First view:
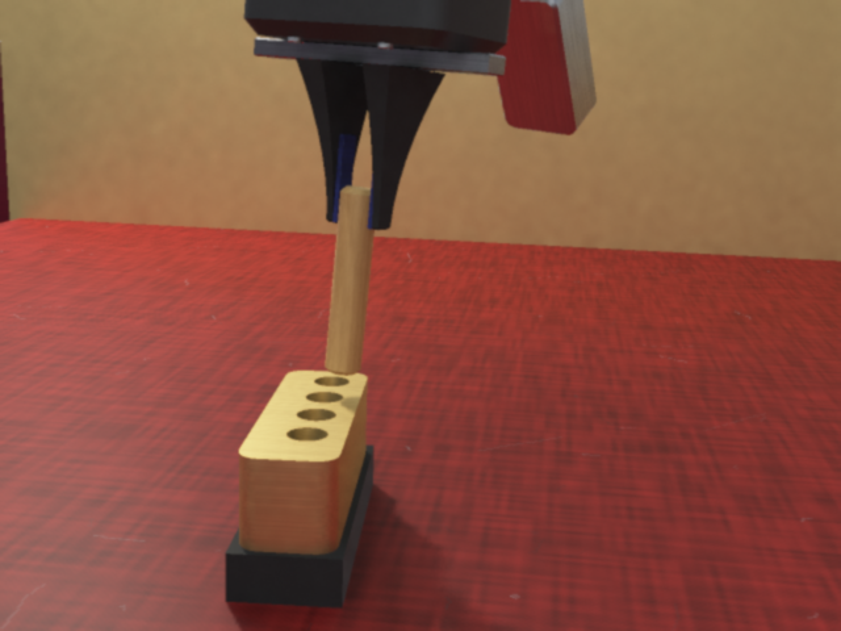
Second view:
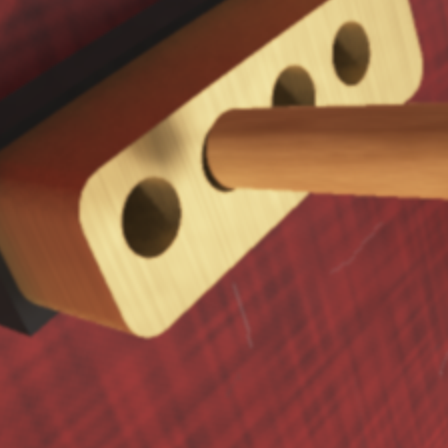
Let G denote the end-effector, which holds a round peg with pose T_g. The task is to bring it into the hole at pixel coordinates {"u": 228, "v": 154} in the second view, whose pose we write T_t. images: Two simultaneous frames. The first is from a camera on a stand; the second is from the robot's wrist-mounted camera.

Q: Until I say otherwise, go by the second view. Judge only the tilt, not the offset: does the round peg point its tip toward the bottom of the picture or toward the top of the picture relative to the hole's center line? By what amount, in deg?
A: 3° down

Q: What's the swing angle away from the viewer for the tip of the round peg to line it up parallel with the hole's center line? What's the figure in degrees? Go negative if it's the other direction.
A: -3

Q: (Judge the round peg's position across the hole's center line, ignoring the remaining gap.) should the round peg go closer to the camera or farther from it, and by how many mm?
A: farther from the camera, 7.8 mm

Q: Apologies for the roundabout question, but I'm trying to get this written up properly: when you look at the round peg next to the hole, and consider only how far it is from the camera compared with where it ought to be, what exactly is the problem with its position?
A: It's too close to the camera
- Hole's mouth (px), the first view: [324, 397]
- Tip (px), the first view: [342, 371]
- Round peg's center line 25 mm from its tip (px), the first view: [349, 299]
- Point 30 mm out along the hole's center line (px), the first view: [325, 309]
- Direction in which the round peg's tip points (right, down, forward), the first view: [-0.10, 0.97, 0.22]
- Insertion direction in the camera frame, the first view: [-0.03, 0.97, 0.22]
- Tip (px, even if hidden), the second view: [228, 148]
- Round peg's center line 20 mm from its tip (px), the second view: [329, 149]
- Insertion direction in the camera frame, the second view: [-0.84, -0.07, 0.54]
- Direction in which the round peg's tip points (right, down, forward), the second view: [-0.81, -0.01, 0.58]
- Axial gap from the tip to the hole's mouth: 7.4 mm
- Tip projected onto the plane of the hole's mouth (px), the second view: [194, 145]
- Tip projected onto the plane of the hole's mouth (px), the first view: [342, 392]
